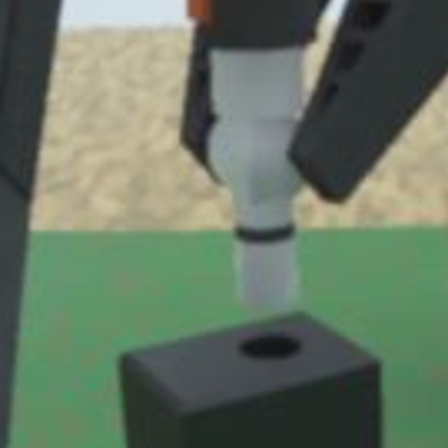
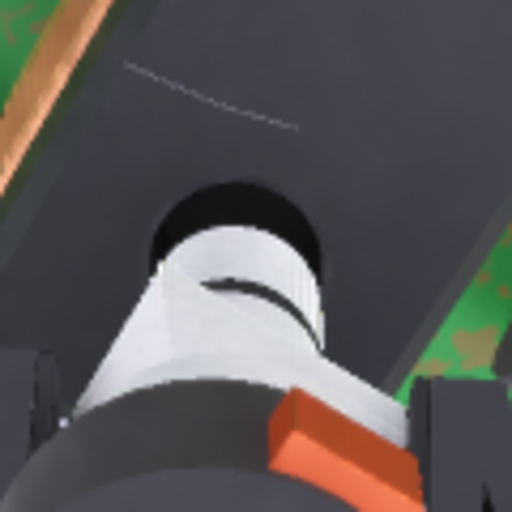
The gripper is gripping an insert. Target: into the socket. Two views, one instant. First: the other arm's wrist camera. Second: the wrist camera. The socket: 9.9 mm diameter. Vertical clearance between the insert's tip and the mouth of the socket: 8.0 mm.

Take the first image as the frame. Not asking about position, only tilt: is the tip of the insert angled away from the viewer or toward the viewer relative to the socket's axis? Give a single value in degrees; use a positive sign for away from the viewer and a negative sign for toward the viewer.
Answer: 0

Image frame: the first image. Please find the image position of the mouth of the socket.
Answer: (270, 345)

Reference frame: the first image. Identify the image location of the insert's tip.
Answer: (267, 299)

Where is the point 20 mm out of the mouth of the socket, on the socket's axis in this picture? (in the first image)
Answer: (264, 227)

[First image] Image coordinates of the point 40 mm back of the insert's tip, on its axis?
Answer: (257, 48)

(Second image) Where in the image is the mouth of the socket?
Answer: (235, 271)

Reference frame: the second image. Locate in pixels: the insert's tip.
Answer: (233, 310)

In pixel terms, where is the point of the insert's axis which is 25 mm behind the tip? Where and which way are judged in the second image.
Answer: (222, 465)

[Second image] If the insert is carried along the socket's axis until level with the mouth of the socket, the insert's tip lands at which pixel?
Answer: (236, 271)

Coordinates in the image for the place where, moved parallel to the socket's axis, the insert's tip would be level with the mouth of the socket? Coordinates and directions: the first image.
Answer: (269, 345)
